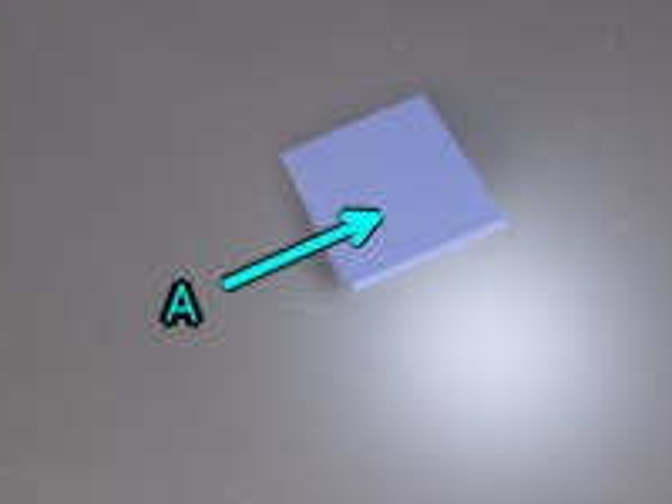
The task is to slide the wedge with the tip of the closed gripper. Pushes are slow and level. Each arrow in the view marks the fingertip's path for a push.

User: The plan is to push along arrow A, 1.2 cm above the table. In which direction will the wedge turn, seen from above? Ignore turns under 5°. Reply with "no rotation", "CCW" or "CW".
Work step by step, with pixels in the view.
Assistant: The push goes from (227, 283) to (374, 217).
In the view, it goes mostly right.
The center of mass is at (396, 207).
The push's line passes through the center of mass.
Pushing right, through the center of mass, slides it with almost no turn.
Answer: no rotation
